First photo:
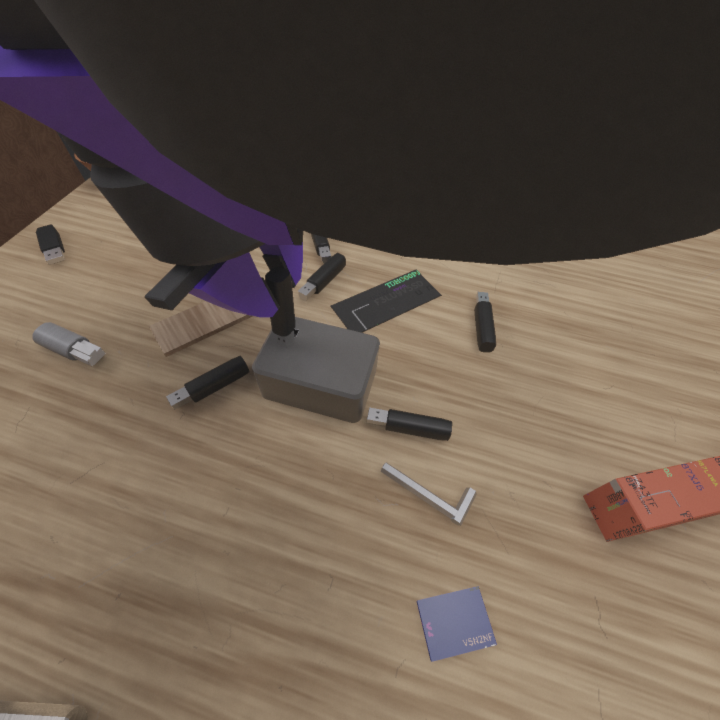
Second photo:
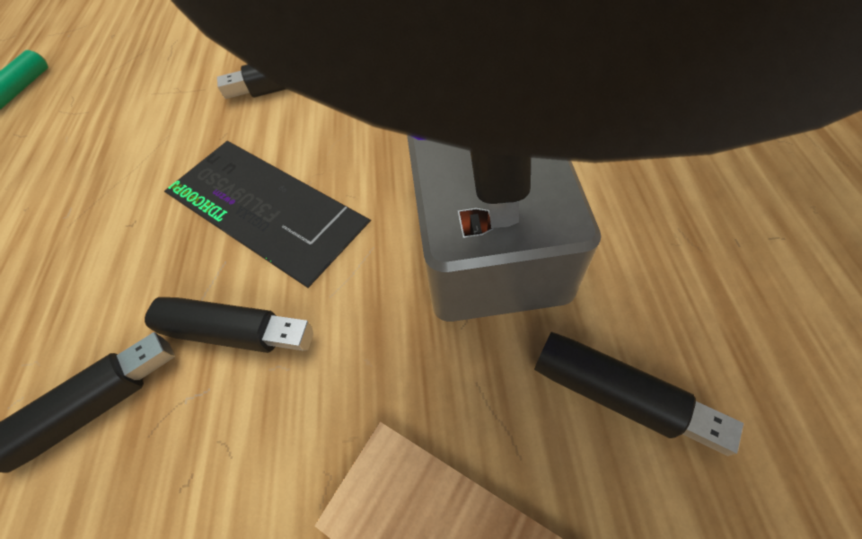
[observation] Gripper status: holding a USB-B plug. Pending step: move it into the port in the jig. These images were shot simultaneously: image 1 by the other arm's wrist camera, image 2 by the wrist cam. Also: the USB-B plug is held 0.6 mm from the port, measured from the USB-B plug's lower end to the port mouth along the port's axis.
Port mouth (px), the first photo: (290,333)
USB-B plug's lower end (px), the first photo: (285,342)
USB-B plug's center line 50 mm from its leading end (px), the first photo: (277,275)
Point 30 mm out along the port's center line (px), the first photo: (284,299)
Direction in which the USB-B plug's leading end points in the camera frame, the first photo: [-0.06, 0.65, 0.76]
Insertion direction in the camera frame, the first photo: [-0.04, 0.56, 0.83]
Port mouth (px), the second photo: (476,221)
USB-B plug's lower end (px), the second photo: (504,215)
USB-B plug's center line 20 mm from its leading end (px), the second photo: (501,163)
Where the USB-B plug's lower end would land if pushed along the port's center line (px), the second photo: (504,216)
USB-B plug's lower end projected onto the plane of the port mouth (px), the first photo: (285,343)

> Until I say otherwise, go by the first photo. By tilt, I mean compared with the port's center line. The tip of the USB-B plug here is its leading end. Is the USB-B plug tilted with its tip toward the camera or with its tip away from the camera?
It's tilted 6° with its tip toward the camera.

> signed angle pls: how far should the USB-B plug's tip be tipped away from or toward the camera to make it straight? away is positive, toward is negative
+6°

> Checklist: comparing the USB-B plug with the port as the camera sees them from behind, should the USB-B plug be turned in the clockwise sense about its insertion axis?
No

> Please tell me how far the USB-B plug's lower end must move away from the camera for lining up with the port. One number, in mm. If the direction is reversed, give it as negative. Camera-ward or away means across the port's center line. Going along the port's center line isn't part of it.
6.9

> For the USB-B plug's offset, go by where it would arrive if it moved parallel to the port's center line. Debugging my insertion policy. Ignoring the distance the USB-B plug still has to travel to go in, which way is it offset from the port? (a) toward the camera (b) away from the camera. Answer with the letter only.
a

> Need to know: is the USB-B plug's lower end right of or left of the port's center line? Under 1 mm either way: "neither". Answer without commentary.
Left

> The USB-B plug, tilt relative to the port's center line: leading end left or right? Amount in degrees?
Left, 3°

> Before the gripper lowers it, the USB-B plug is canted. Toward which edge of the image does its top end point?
Right

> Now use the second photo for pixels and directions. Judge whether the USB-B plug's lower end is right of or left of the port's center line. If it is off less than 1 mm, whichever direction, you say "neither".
Right

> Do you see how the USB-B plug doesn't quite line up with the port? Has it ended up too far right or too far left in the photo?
It's ended up too far right.
